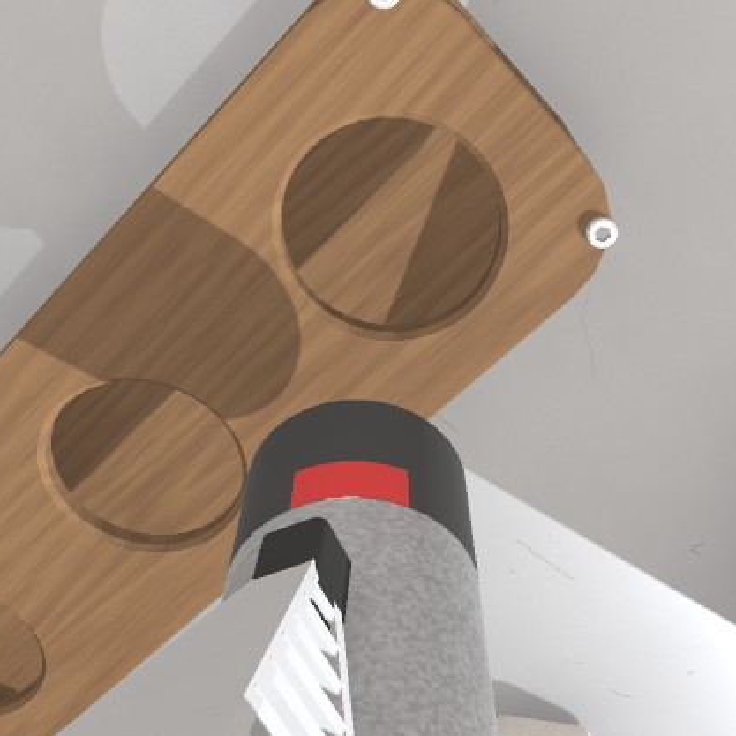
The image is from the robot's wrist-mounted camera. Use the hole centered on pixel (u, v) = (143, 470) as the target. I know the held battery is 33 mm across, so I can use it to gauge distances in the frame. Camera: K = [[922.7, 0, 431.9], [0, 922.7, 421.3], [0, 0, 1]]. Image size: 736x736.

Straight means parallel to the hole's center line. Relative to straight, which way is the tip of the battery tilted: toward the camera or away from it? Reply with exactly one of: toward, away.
toward

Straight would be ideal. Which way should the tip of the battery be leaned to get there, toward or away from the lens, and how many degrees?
Away from the lens, 2.4°

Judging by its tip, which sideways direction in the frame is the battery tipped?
Left

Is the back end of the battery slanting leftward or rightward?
It slants rightward.

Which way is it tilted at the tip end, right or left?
left

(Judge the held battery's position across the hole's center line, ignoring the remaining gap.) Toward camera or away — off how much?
20 mm toward the camera.

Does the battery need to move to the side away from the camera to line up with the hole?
Yes

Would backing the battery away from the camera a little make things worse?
No

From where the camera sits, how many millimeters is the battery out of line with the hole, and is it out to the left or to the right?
34 mm, to the right

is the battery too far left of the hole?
no

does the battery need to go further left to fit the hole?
yes
